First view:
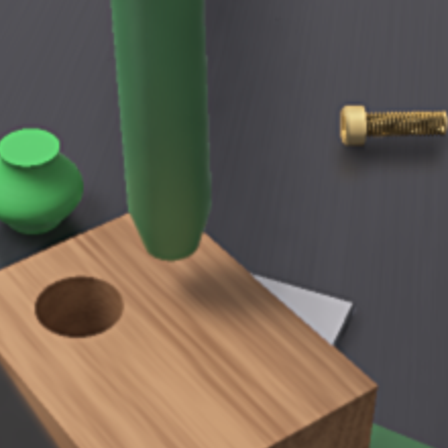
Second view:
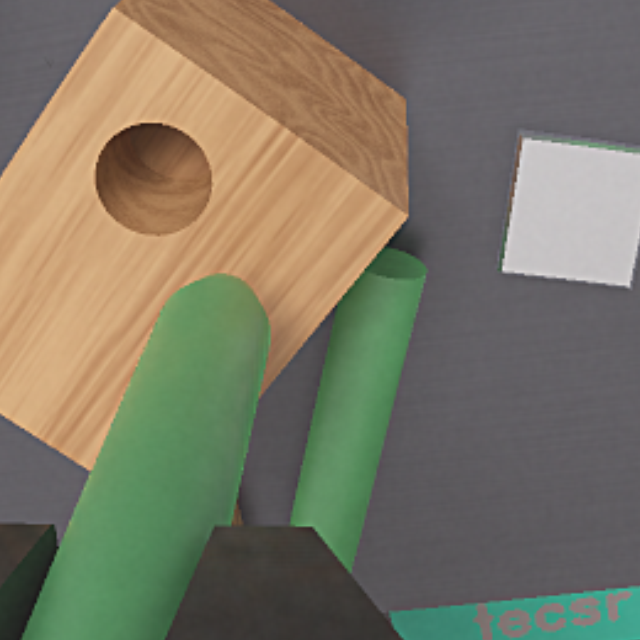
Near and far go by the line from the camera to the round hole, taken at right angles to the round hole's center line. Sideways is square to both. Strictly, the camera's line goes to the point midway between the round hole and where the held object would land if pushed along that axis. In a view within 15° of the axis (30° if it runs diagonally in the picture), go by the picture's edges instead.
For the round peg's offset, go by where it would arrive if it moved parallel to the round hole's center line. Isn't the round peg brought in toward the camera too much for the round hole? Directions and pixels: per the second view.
No

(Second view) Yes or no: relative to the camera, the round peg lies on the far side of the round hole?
Yes

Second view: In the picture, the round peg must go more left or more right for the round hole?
More left

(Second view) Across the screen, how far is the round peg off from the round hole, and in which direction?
12.4 mm to the right

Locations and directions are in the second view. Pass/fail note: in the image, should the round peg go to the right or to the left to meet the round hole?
To the left

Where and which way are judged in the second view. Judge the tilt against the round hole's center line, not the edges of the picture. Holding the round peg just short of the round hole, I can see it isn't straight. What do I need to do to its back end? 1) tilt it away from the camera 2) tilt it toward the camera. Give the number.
1

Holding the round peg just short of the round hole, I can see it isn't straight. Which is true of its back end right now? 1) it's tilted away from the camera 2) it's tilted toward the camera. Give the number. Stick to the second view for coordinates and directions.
2
